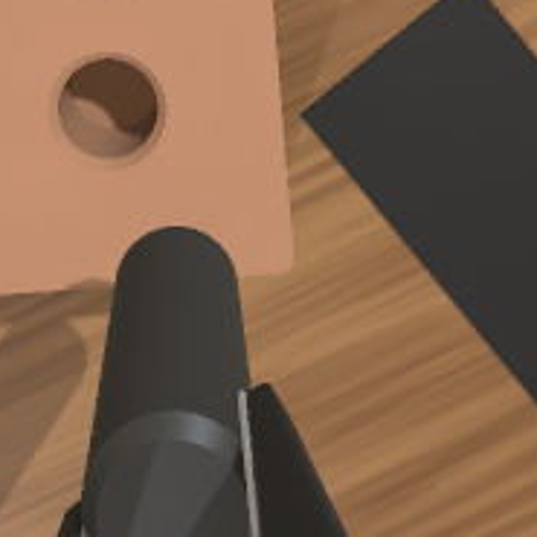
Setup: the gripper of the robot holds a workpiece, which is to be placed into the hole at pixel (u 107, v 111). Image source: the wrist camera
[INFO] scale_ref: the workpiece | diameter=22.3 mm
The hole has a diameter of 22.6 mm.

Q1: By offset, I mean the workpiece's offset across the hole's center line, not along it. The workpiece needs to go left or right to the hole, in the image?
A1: Left
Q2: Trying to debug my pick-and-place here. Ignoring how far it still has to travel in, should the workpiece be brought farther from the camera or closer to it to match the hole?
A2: Closer
